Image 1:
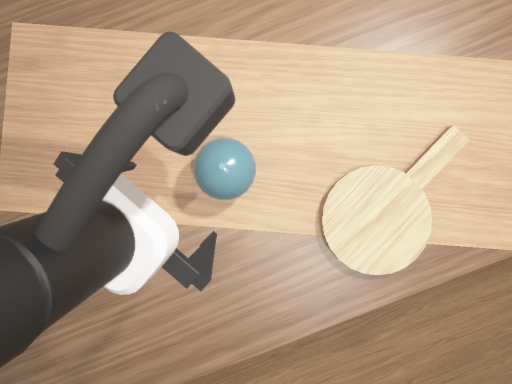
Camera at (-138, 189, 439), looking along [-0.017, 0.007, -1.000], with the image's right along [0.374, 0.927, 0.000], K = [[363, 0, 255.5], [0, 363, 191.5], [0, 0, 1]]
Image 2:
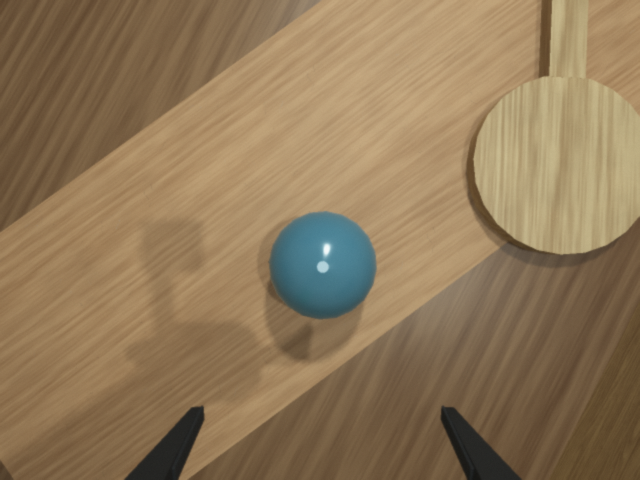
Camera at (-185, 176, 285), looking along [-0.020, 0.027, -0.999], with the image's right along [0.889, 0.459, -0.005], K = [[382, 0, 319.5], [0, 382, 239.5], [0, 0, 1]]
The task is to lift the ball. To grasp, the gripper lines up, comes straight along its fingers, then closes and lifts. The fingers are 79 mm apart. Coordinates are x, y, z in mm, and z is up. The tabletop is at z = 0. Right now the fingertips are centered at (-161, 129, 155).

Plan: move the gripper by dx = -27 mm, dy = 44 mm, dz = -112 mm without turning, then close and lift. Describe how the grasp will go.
It's held firmly, and lifts cleanly.
